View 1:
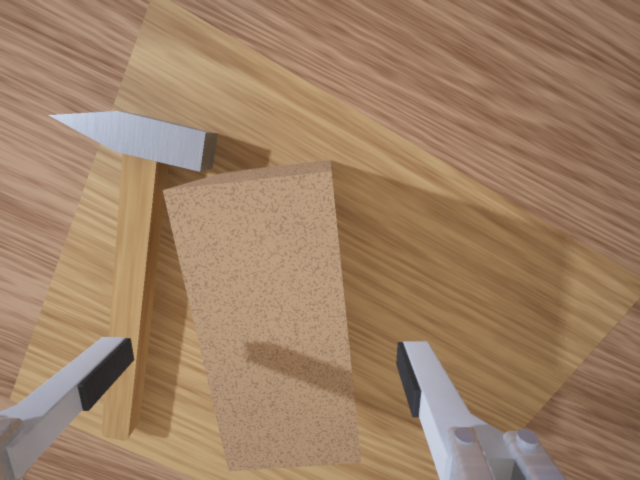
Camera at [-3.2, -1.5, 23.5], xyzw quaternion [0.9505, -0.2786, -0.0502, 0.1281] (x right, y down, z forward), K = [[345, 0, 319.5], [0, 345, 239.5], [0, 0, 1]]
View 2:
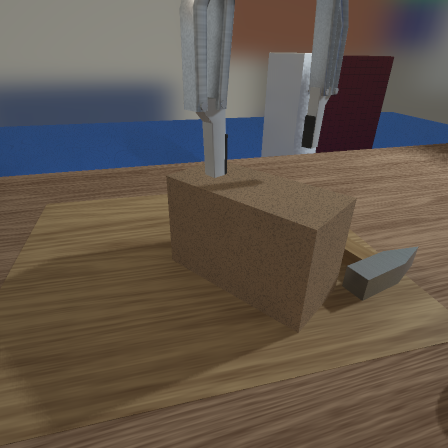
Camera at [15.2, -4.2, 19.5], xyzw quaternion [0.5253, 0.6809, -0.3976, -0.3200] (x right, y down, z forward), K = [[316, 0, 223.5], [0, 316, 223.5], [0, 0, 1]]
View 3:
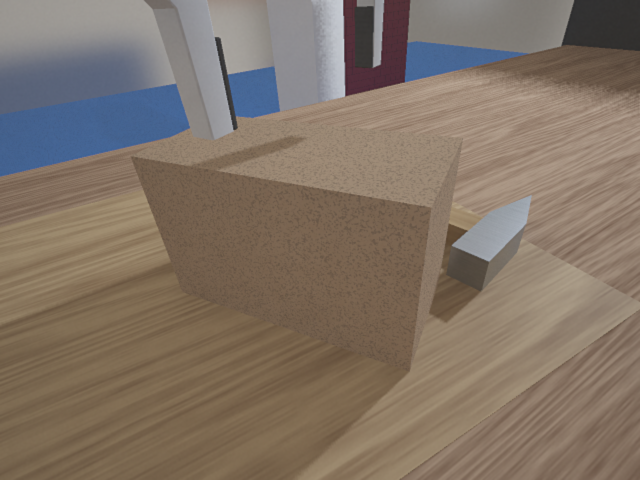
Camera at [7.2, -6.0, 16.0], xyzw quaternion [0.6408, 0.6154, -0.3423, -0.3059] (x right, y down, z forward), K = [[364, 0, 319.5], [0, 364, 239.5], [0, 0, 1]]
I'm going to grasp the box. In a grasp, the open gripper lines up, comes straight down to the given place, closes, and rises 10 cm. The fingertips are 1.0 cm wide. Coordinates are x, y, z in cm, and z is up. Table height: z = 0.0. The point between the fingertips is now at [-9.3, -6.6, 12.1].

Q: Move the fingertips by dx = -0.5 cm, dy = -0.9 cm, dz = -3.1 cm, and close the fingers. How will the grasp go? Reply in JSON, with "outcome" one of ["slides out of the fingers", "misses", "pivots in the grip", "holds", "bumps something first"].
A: {"outcome": "holds"}

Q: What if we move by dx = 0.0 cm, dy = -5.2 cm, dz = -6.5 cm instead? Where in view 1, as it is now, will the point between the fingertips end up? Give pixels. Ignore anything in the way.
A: [334, 351]

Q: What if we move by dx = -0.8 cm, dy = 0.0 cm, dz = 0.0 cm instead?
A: [247, 359]

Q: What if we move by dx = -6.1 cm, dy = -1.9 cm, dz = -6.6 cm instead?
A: [218, 357]

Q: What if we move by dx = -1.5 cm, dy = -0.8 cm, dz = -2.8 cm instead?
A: [259, 344]
